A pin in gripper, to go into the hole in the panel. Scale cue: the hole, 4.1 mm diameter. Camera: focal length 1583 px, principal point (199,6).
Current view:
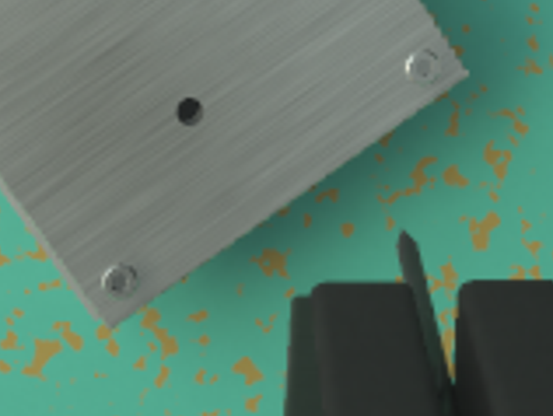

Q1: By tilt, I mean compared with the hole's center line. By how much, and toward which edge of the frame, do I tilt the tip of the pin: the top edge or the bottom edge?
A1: 17° toward the bottom edge

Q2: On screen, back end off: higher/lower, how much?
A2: Lower, 17°

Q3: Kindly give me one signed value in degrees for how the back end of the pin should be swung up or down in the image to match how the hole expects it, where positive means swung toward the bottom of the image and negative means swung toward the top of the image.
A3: -17°

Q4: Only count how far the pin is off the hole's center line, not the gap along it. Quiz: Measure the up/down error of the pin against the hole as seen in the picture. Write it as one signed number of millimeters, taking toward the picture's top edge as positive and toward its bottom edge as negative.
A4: -1 mm

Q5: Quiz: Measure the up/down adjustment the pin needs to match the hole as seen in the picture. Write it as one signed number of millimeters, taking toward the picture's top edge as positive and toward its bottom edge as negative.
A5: +1 mm

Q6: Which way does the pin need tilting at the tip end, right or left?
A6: Left

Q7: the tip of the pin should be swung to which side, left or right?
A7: left

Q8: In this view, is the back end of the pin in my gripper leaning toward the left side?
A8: Yes

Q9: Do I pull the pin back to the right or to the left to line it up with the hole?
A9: left

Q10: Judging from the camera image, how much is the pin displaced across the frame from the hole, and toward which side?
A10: 11 mm toward the right
